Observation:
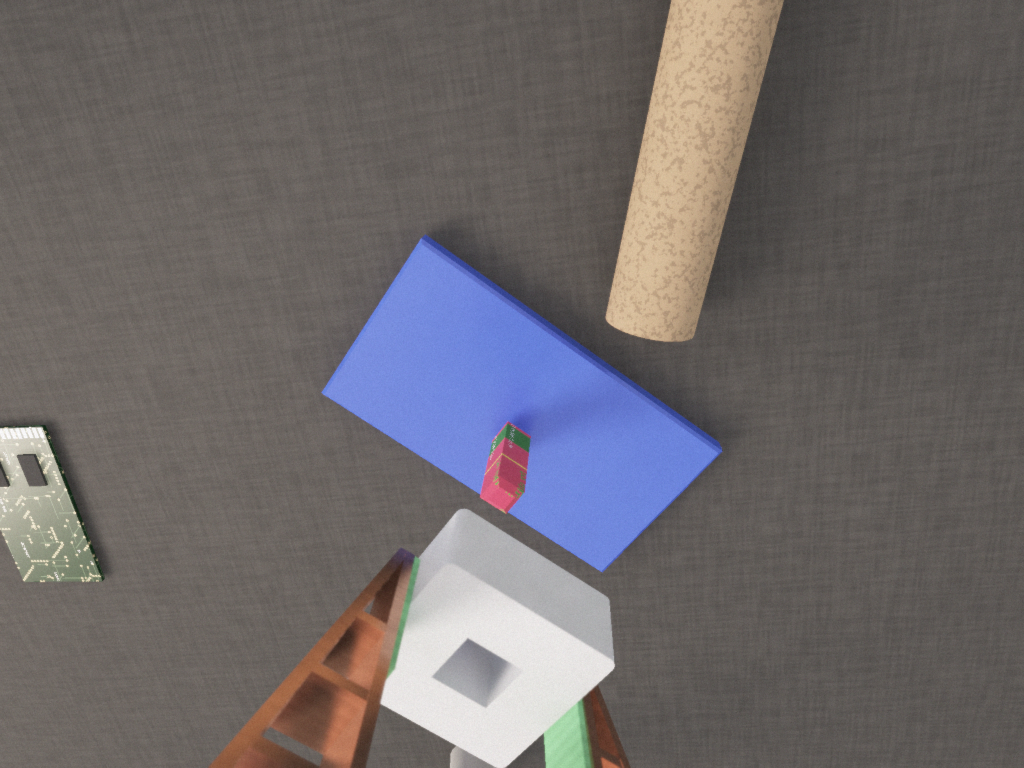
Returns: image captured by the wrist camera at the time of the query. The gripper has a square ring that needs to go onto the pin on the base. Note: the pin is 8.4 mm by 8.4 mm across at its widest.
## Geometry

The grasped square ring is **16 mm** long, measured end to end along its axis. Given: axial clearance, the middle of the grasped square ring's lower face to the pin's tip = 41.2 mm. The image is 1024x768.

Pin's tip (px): (501, 498)
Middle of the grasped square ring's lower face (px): (487, 609)
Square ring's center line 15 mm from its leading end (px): (478, 668)
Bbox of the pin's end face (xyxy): [488, 486, 515, 509]
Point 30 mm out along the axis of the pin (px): (489, 574)
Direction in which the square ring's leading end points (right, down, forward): [0.08, -0.41, 0.91]
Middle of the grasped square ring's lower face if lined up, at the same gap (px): (483, 610)
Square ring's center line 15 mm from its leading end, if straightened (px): (477, 667)
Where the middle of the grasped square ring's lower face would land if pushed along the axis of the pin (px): (504, 497)
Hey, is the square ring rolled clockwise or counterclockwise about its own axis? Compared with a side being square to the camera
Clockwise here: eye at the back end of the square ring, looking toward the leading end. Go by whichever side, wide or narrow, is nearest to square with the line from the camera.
Clockwise
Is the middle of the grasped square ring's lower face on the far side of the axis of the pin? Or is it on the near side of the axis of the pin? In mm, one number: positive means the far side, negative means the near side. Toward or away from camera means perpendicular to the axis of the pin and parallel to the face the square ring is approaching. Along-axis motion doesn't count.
0
